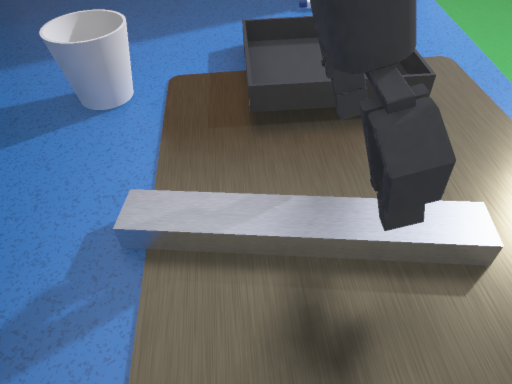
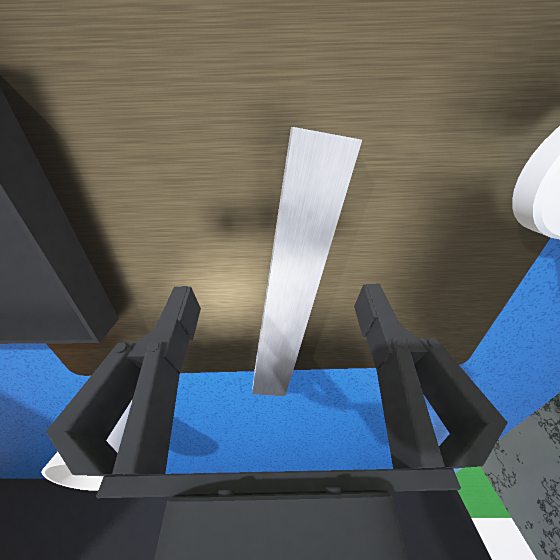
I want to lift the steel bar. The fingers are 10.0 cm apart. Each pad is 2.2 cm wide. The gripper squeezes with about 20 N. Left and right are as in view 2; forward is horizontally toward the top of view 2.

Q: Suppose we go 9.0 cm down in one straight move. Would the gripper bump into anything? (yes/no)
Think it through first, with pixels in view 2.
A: Path of the gripper's tip: (277, 296) to (276, 238)
Height above the table: 6.5 cm to -2.6 cm
After 6.2 cm, a finger hits the table at (217, 262).
Answer: yes
